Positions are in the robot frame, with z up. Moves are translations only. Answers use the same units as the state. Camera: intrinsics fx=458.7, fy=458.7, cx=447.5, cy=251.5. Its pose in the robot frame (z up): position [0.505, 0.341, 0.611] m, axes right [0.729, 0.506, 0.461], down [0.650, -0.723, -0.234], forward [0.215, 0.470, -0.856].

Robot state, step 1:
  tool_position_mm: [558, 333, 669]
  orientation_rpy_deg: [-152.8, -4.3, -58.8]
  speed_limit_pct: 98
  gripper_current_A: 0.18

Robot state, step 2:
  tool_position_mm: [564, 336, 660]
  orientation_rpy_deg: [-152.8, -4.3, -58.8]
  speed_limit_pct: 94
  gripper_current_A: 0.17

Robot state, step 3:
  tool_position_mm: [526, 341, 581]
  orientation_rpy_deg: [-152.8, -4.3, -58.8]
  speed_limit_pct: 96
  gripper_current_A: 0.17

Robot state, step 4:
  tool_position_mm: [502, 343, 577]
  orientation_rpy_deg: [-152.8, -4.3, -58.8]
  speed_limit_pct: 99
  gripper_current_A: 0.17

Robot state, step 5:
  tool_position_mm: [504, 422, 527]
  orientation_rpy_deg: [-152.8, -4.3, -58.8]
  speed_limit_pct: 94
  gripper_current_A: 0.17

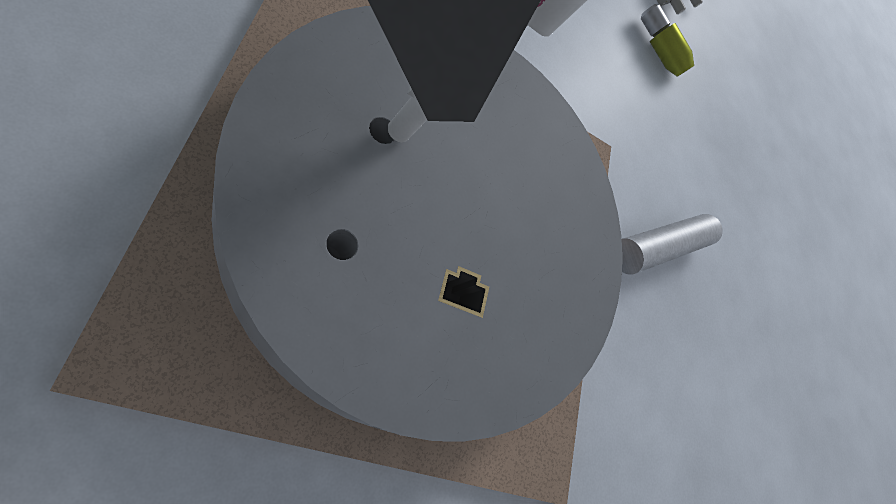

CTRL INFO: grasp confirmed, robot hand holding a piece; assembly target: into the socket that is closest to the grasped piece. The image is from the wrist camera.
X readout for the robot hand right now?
504 mm
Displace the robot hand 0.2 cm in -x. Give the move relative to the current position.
[-2, 0, 0]
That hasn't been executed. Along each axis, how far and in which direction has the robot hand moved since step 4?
[2, 79, -50]
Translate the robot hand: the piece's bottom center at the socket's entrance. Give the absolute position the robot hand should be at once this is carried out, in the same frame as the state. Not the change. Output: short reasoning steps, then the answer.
Now at [504, 422, 527]
Move by [-3, -2, -2]
x: 504 - 3 = 501
y: 422 - 2 = 420
z: 527 - 2 = 525
Answer: [501, 420, 525]
